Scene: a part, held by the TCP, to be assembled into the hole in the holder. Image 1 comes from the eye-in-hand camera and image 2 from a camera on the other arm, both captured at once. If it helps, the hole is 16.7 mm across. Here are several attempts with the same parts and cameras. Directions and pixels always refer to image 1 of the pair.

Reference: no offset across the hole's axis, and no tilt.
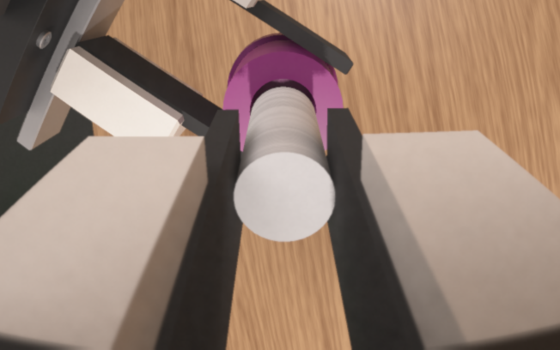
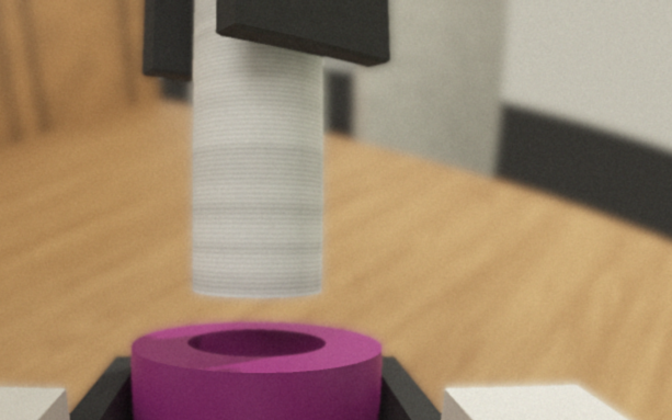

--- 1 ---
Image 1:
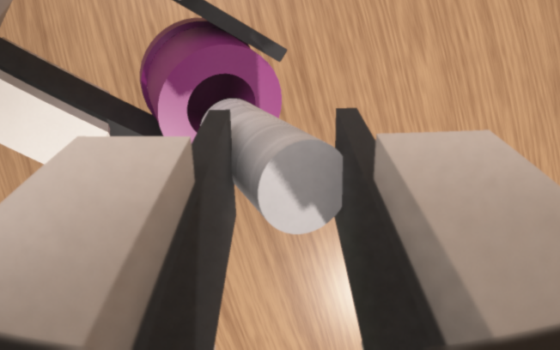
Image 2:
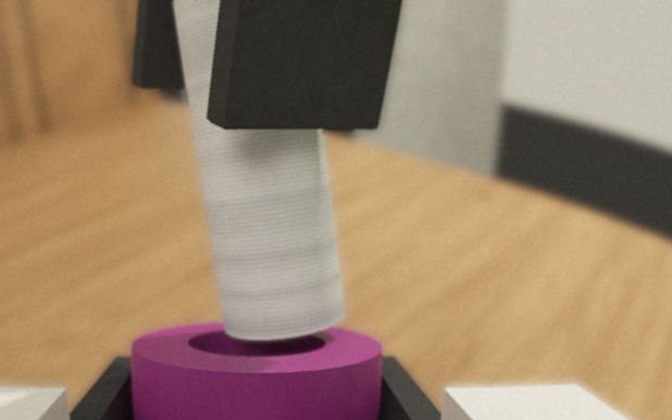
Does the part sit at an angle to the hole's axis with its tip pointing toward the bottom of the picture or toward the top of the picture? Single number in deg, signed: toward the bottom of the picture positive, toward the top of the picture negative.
10
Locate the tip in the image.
[231, 131]

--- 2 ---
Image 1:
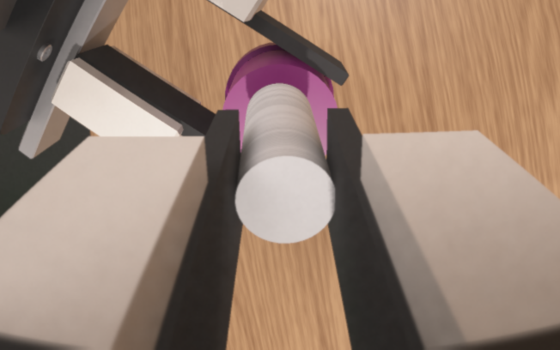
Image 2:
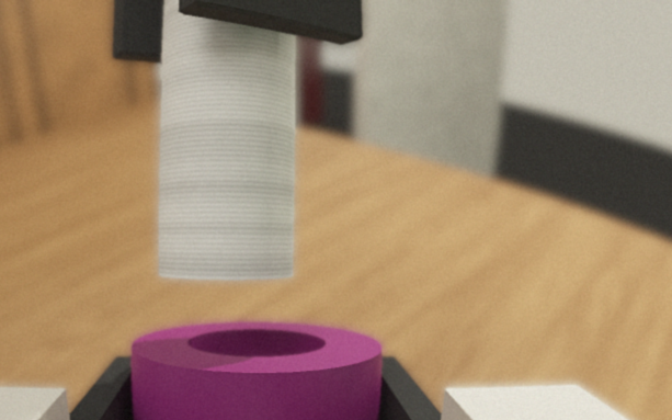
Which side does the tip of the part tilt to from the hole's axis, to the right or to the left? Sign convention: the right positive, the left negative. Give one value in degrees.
-1
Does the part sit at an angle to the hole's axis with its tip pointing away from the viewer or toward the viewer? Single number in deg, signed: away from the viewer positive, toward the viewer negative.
-1
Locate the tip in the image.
[279, 115]
